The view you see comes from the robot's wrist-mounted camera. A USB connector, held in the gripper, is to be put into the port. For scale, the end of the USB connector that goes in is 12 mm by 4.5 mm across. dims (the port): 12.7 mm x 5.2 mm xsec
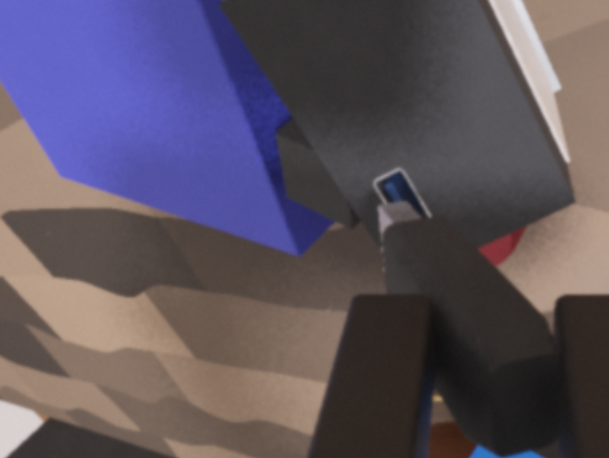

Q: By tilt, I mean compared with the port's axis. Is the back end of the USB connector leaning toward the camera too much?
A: Yes

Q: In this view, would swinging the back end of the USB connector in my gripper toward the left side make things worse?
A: No

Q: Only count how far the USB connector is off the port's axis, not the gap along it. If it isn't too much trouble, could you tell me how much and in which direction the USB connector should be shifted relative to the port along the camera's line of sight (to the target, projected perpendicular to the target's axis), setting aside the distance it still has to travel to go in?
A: 1 mm away from the camera

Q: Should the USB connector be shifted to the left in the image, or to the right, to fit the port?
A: It should be shifted to the right.

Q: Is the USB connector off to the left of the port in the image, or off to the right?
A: It's off to the left.

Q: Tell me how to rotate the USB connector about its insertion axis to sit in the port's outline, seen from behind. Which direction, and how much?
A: Counterclockwise, 27.2 degrees
